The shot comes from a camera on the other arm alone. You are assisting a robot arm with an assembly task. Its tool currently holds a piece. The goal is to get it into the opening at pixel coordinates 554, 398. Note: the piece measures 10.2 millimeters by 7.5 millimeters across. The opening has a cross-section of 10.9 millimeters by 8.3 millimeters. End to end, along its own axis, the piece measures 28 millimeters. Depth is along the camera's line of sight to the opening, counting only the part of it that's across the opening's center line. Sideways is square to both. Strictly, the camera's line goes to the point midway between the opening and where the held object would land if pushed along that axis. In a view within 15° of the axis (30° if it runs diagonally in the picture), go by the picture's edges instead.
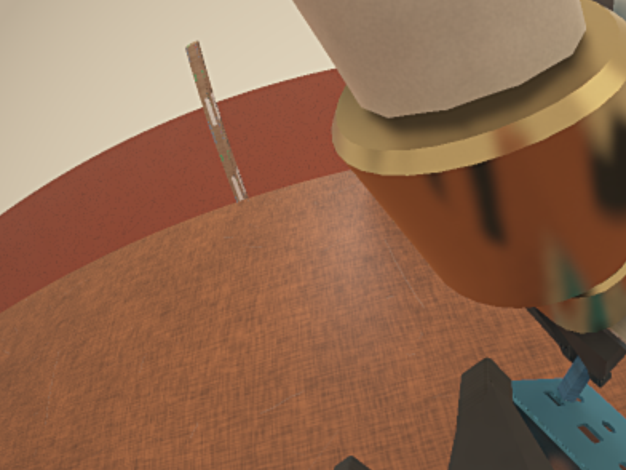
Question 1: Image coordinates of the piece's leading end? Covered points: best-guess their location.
[565, 395]

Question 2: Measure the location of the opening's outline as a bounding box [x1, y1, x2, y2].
[543, 391, 564, 405]

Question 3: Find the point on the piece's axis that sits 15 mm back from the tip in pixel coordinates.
[578, 374]

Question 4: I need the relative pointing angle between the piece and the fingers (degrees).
53°

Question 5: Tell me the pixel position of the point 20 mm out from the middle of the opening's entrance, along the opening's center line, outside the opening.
[575, 368]

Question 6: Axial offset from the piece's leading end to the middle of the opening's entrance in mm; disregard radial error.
1.1 mm

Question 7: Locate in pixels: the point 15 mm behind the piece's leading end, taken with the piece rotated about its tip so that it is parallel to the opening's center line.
[581, 374]

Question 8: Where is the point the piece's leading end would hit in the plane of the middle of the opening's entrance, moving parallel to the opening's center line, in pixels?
[564, 397]

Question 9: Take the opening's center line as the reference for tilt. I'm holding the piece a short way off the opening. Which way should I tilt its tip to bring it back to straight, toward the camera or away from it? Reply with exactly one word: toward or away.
toward

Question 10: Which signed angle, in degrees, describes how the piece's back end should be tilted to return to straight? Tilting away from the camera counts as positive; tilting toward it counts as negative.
+10°

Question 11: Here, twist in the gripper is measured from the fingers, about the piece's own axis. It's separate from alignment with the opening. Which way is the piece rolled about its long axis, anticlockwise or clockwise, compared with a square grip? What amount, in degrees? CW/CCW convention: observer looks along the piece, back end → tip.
Unclear from this view: somewhere between 65° clockwise and 25° clockwise. I'd look again from closer, or from another side.

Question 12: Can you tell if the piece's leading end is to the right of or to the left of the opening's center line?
Right

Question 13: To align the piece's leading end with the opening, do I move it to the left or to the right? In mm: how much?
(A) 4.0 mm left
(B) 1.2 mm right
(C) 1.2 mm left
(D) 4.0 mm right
A

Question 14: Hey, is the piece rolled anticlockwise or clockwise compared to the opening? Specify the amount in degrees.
Unclear from this view: somewhere between 62° clockwise and 22° clockwise. A closer look or another angle would help.

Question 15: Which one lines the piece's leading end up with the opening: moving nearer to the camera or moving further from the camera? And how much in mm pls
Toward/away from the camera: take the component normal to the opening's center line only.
Can't tell exactly from this view: somewhere between 17.0 mm nearer and 6.0 mm nearer. A closer look or another angle would help.
